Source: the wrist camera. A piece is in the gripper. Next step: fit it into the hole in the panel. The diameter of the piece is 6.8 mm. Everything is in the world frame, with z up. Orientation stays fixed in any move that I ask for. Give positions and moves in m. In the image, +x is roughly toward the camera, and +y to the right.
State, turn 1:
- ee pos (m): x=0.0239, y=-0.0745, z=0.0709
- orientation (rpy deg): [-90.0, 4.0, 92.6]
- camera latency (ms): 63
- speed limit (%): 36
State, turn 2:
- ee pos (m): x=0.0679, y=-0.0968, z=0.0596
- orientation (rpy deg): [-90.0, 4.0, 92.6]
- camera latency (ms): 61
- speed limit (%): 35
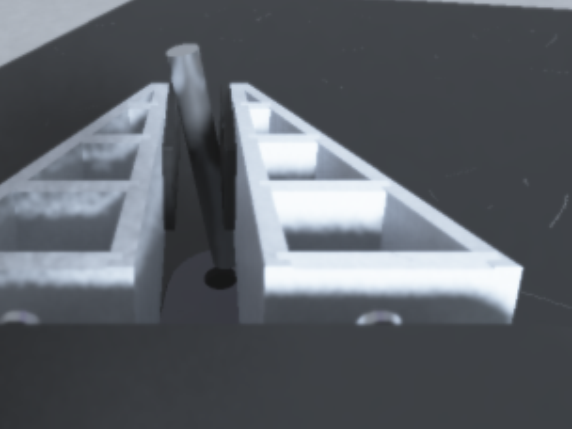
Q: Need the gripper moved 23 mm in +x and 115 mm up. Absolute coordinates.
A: x=0.0909, y=-0.0968, z=0.1746

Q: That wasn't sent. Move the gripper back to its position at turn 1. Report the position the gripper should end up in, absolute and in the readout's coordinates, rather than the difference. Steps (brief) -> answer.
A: Now at x=0.0679, y=-0.0968, z=0.0596
Move by x=-0.0440, y=0.0223, z=0.0113
x: 0.0679 - 0.0440 = 0.0239
y: -0.0968 + 0.0223 = -0.0745
z: 0.0596 + 0.0113 = 0.0709
So: x=0.0239, y=-0.0745, z=0.0709

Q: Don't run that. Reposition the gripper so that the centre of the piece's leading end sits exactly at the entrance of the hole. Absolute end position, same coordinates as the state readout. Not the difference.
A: x=0.0572, y=-0.0992, z=0.0454
